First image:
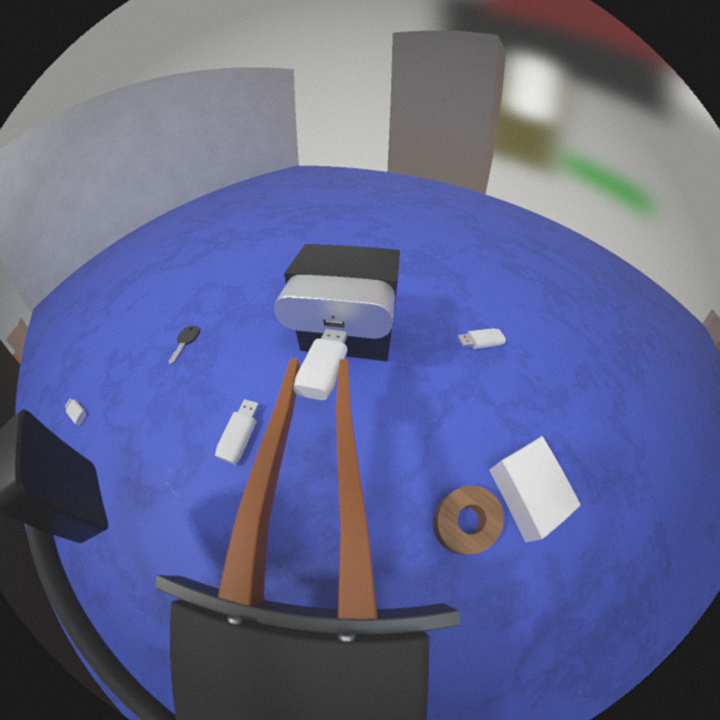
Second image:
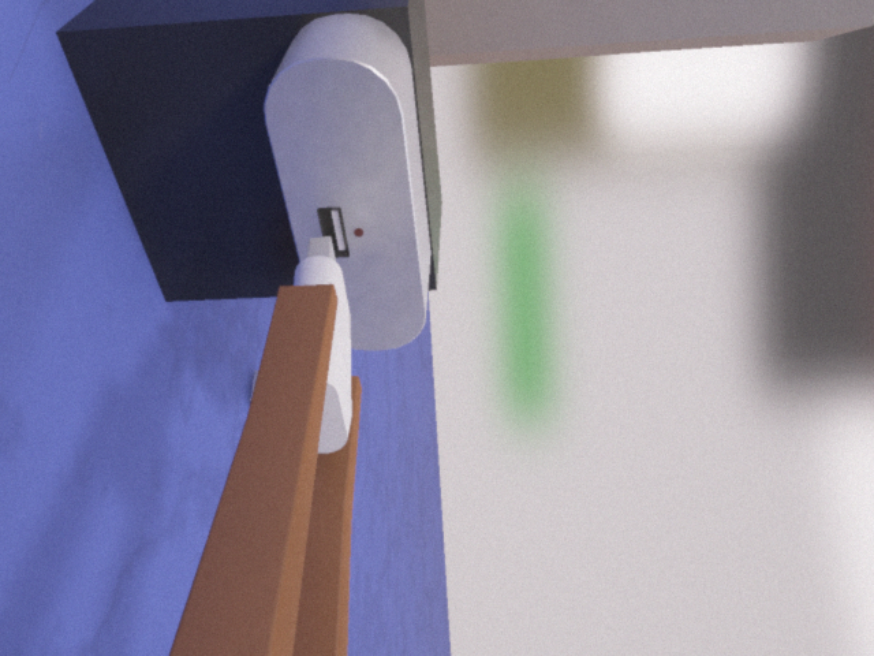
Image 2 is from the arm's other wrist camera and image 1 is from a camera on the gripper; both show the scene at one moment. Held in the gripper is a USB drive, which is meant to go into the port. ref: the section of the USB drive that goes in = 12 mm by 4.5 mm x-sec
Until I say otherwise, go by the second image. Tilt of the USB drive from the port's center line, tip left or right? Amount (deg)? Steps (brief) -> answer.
Tip at [324, 261]
10 mm back along its center line: [323, 289]
If it were straight, that would be at [317, 291]
The difference has a component of 5.9 px right
At about 5.19 px/mm, that's 5.9 / 5.19 = 1.1 mm
Its back end leans asin(1.1 / 10) = 6° that way, so its tip points left
Final answer: 6 degrees left
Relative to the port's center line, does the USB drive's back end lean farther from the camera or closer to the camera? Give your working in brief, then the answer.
If it were straight, the USB drive would be seen about 37° from end-on
It's seen about 32° from end-on
Its back end leans 37 - 32 = 5° closer to the camera, so its tip points farther from the camera
Final answer: Closer
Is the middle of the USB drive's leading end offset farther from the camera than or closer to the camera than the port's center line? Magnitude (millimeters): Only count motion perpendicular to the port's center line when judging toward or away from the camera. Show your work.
The second image: tip at [324, 261], port at [333, 233]
The first image: tip at [336, 333], port at [333, 323]
Let g be the gap along the axis, d the offset away from the second image's camera, and s the offset to the right in the second image
s ≈ -0.3 mm
In the second image it looks 6.1 mm out along the axis: 0.57 g + 0.82 d = 6.1
In the first image it looks 3.1 mm across the axis (right is positive): 1.0 d + 0.09 s = 3.1
Solving: g = 6.2 mm, d = 3.1 mm
Final answer: 3.1 mm farther
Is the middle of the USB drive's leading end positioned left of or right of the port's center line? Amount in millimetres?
0.3 mm left
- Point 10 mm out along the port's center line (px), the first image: [329, 335]
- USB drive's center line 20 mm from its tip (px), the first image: [326, 355]
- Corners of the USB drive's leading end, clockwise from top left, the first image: [325, 328], [346, 331], [346, 338], [326, 335]
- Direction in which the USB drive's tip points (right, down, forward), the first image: [0.19, -0.65, 0.74]
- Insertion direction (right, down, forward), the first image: [0.15, -0.75, 0.64]
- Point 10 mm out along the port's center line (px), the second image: [326, 261]
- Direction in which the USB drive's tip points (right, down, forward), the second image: [-0.10, -0.61, 0.79]
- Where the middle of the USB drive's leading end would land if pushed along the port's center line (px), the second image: [329, 244]
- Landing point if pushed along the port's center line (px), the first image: [338, 326]
